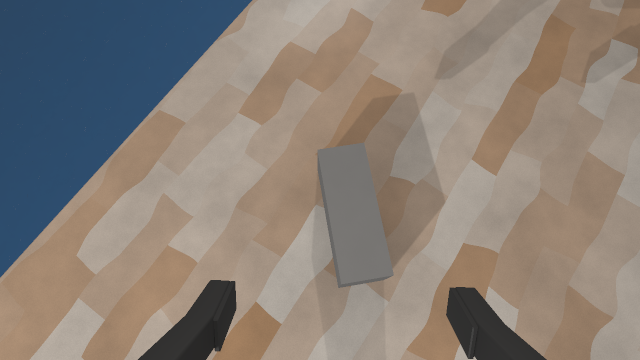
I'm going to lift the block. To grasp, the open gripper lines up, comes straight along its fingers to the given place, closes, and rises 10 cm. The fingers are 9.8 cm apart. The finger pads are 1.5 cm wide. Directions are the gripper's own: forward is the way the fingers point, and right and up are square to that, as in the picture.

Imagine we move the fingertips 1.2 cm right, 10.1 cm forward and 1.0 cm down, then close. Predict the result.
It's held firmly, and lifts cleanly.
